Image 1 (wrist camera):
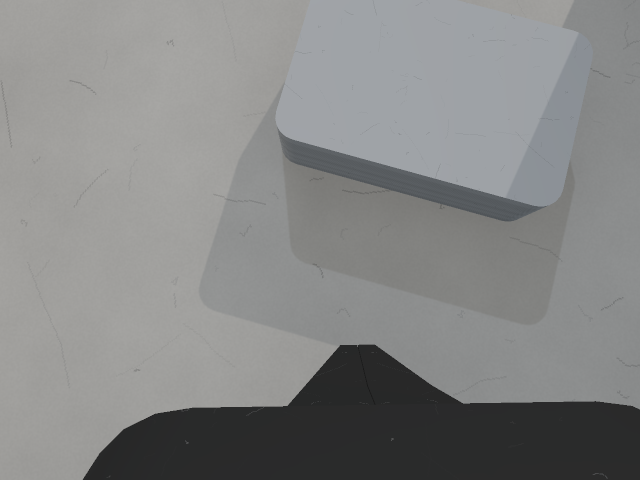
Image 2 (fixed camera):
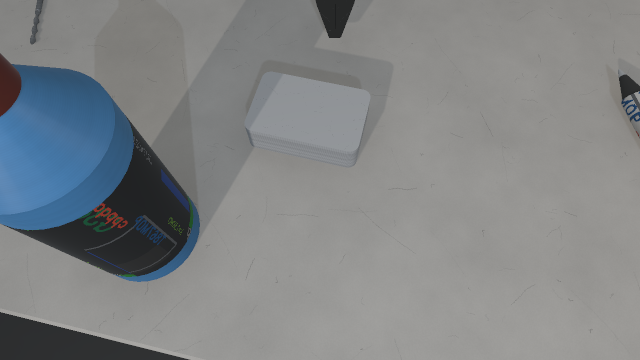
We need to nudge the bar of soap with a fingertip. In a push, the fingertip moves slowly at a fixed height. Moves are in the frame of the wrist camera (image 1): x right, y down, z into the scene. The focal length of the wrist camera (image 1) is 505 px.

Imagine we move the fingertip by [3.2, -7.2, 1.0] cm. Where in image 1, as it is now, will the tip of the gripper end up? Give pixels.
[468, 102]

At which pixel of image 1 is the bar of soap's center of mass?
[426, 101]

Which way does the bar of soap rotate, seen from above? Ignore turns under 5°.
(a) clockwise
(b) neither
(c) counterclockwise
c

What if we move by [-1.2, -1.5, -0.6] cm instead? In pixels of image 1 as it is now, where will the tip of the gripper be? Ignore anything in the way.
[311, 311]

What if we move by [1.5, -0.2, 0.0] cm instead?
[412, 357]

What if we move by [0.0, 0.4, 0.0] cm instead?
[357, 379]

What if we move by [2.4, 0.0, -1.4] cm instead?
[461, 380]
